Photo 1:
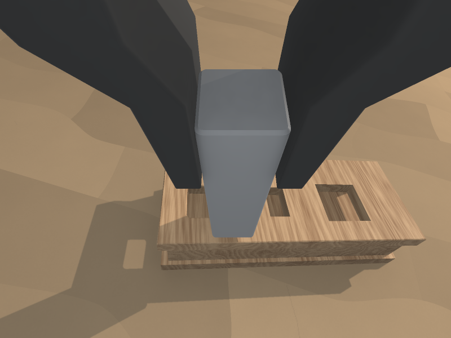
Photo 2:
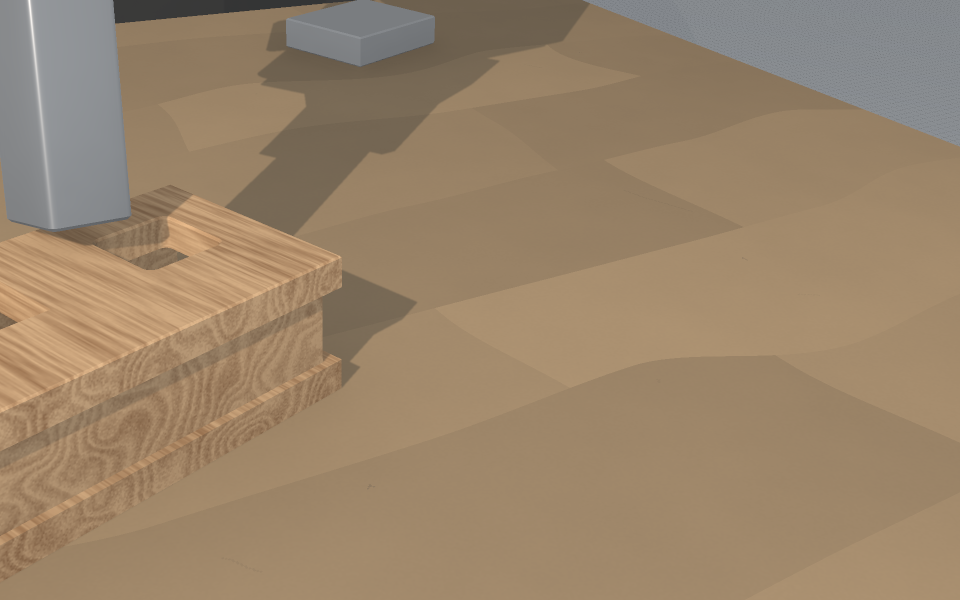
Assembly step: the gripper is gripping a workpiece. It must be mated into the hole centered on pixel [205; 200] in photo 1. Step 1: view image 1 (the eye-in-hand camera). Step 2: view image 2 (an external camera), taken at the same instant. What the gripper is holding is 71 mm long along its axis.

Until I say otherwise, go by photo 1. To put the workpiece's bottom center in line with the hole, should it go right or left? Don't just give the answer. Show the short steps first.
Bottom at (232, 217), hole at (205, 200)
Gap along the axis ≈ 4.5 mm
Pushed straight in, it lands at (231, 222)
Its miss has a component of 29.0 px right
Scale that way ≈ 2.15 px/mm
Offset = 29.0 / 2.15 = 13.5 mm
So: Left

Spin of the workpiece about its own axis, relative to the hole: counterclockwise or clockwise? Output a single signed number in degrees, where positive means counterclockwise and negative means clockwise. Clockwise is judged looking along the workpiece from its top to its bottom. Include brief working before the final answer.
Across its bottom, its midline runs from (214, 217) to (251, 217)
Matched to the hole, that would run from (214, 219) to (250, 216)
So it's rolled about 4° clockwise
So: -4

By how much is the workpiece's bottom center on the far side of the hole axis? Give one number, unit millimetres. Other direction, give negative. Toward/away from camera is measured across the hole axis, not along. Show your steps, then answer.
Photo 1: bottom at (232, 217), hole at (205, 200)
Photo 2: bottom at (69, 220), hole at (157, 241)
Let g be the gap along the axis, d the offset away from photo 1's camera, and s the offset to the right in photo 1
s ≈ 13.5 mm
In photo 1 it looks -6.2 mm out along the axis: 0.56 g + 0.83 d - 0.08 s = -6.2
In photo 2 it looks 5.2 mm out along the axis: 0.91 g - 0.39 d - 0.17 s = 5.2
Solving: g = 4.3 mm, d = -9.1 mm
So: -9.1

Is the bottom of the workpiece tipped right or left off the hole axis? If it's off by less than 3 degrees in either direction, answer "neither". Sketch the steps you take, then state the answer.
Bottom at (232, 217)
50 mm back along its center line: (237, 155)
If it were straight, that would be at (257, 130)
The difference has a component of 16.7 px left
At about 3.6 px/mm, that's 16.7 / 3.6 = 4.6 mm
Its top leans asin(4.6 / 50) = 5° that way, so its bottom points right
So: Right

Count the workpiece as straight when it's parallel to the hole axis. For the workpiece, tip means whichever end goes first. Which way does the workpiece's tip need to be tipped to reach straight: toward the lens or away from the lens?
Toward the lens, by 12°.

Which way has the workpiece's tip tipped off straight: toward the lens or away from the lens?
Away from the lens, by 12°.
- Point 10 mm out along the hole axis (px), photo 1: (207, 188)
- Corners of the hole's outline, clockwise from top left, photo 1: (187, 185), (223, 186), (225, 217), (186, 217)
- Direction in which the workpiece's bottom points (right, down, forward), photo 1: [0.00, 0.50, 0.87]
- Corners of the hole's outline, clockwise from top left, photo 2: (91, 242), (164, 215), (223, 241), (150, 270)
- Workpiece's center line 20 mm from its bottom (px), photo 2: (59, 116)
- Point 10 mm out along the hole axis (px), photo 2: (154, 195)
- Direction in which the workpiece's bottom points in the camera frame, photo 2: [0.00, 0.96, 0.27]
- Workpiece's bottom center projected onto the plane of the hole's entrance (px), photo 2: (72, 241)
